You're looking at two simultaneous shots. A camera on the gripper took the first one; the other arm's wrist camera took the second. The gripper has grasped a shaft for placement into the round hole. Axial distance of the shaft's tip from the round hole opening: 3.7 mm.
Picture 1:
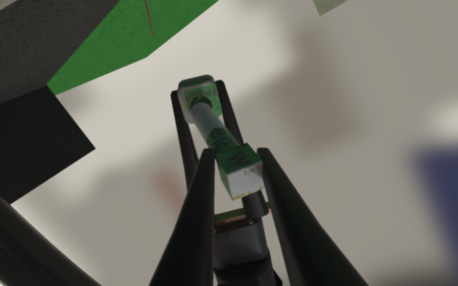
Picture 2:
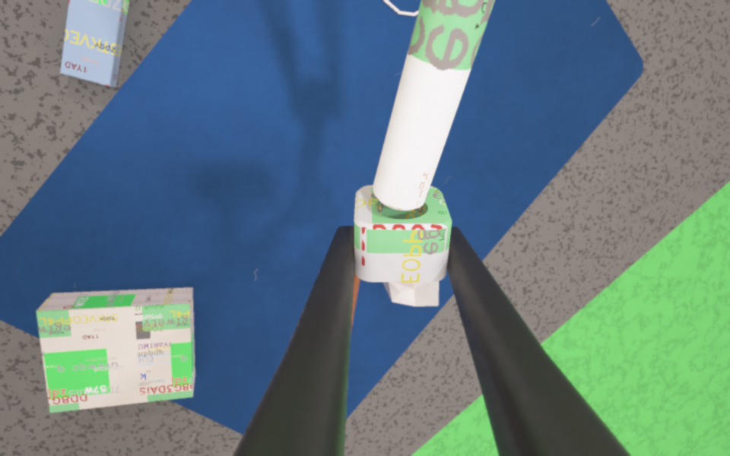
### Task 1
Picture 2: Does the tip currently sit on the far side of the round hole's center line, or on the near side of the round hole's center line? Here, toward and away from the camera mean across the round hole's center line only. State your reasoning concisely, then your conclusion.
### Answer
Picture 2: tip at [397, 198], round hole at [401, 206]
Picture 1: tip at [200, 111], round hole at [201, 106]
Let g be the gap along the axis, d the offset away from picture 2's camera, and s the offset to the right in picture 2
s ≈ -1.3 mm
In picture 2 it looks 2.4 mm out along the axis: 0.9 g + 0.44 d = 2.4
In picture 1 it looks 3.2 mm out along the axis: 0.33 g - 0.94 d - 0.04 s = 3.2
Solving: g = 3.7 mm, d = -2.1 mm
=> near side
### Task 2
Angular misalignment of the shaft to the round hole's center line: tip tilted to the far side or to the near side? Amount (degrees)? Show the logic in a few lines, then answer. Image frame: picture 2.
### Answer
If it were straight, the shaft would be seen about 65° from end-on
It's seen about 59° from end-on
Its rear end leans 65 - 59 = 6° to the near side, so its tip points to the far side
=> far side, 6°
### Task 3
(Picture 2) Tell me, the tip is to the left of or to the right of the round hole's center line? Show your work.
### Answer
Tip at [397, 198], round hole at [401, 206]
Gap along the axis ≈ 3.7 mm
Pushed straight in, it lands at [396, 209]
Its miss has a component of 4.3 px left
Scale that way ≈ 3.42 px/mm
Offset = 4.3 / 3.42 = 1.3 mm
=> left
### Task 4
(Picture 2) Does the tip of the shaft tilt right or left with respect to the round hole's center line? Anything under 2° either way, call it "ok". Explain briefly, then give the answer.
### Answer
Tip at [397, 198]
50 mm back along its center line: [454, 10]
If it were straight, that would be at [405, 2]
The difference has a component of 48.6 px right
At about 4.48 px/mm, that's 48.6 / 4.48 = 10.8 mm
Its rear end leans asin(10.8 / 50) = 12° that way, so its tip points left
=> left
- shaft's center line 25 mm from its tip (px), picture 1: [211, 127]
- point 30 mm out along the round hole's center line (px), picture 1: [203, 123]
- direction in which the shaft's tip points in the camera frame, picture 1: [-0.36, -0.50, 0.79]
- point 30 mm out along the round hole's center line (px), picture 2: [405, 104]
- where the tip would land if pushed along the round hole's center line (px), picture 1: [199, 109]
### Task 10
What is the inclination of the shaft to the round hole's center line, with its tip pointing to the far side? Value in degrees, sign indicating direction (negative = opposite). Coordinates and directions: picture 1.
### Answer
-6
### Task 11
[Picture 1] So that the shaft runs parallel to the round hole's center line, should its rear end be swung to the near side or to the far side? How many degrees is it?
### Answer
near side, 6°
